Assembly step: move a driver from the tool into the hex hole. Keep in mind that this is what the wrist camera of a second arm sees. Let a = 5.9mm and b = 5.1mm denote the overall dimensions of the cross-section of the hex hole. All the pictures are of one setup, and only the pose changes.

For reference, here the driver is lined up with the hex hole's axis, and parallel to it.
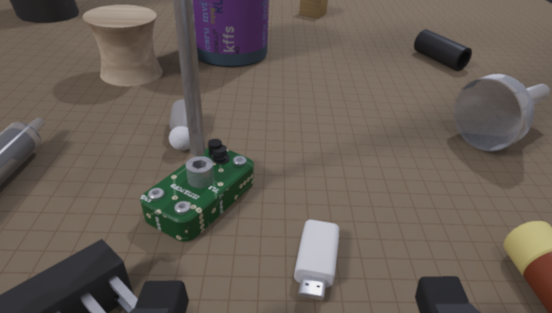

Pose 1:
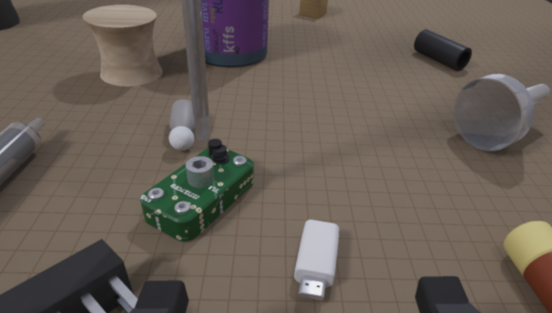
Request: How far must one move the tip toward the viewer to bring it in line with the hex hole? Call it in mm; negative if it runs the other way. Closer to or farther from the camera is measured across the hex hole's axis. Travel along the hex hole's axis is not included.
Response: 1

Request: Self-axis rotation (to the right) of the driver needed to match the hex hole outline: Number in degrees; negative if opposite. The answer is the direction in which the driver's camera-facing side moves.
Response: -10.4

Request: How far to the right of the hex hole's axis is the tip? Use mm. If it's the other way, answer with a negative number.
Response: 2

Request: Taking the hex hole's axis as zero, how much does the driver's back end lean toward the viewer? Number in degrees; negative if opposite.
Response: 0.0
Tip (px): [203, 137]
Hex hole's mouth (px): [199, 164]
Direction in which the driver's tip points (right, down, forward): [-0.08, 0.77, 0.64]
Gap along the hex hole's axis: 11 mm

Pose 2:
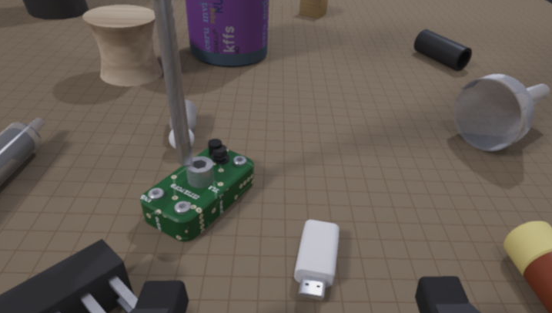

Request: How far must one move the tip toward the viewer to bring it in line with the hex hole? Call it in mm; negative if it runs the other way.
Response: 1

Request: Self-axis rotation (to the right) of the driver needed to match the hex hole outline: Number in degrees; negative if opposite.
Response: 3.0

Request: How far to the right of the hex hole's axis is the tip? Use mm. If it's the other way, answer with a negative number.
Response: -5

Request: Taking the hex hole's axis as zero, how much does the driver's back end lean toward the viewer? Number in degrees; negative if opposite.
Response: -0.3
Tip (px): [185, 162]
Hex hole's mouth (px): [199, 164]
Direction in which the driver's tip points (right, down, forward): [-0.07, 0.77, 0.63]
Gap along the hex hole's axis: 0 mm

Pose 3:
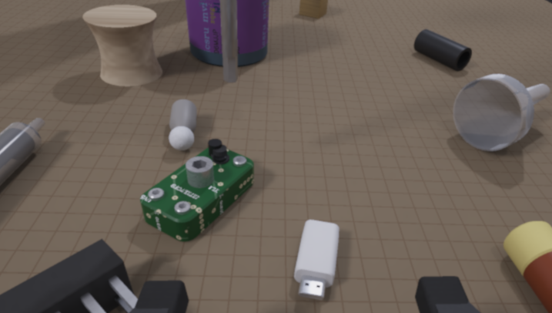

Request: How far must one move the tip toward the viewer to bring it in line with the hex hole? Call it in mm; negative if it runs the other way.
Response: 18

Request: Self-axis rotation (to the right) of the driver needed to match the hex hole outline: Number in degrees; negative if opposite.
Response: 9.2

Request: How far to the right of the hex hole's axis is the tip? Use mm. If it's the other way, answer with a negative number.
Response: 14

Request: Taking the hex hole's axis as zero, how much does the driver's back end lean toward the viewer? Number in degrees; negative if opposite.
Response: 0.0
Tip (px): [230, 80]
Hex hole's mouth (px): [199, 164]
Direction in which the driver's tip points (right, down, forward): [-0.08, 0.77, 0.64]
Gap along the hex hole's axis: 25 mm

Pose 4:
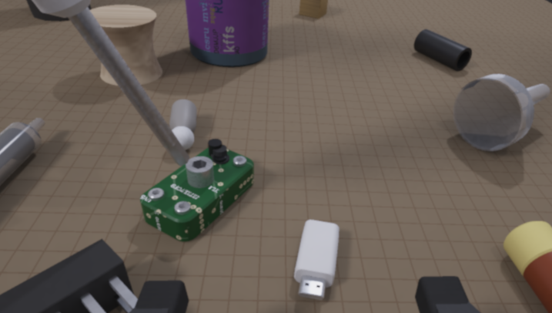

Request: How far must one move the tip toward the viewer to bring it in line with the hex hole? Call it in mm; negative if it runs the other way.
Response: -2

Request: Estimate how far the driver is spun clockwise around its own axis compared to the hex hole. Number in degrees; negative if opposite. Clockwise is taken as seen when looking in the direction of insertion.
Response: 11.4

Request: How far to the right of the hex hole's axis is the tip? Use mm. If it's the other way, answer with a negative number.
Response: -6

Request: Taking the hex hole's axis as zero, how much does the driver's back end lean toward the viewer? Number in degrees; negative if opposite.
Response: 7.3
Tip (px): [183, 160]
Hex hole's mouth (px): [199, 164]
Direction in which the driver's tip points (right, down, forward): [0.23, 0.60, 0.77]
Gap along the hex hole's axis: 4 mm

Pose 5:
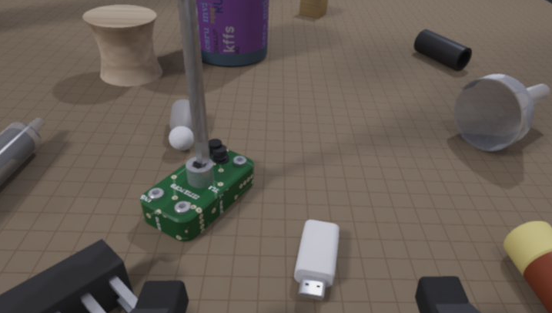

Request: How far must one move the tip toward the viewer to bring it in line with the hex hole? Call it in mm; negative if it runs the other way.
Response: 2

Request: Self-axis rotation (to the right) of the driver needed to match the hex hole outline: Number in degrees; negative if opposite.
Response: -4.5

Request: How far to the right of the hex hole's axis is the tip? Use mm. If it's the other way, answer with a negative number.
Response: 2

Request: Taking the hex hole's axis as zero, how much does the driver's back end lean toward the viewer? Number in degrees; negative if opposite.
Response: -0.9
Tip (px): [203, 160]
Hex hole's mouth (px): [199, 164]
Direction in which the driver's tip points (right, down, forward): [-0.07, 0.78, 0.63]
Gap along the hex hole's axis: 0 mm

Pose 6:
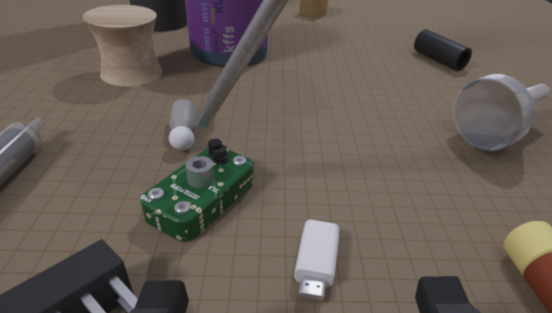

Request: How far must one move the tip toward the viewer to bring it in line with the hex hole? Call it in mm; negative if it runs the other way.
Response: 2

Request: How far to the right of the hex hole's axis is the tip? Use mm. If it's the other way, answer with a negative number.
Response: 2

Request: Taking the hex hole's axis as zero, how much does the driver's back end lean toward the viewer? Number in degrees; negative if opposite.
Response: 21.6
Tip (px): [200, 124]
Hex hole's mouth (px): [199, 164]
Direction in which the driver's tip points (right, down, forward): [-0.53, 0.48, 0.70]
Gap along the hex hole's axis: 16 mm
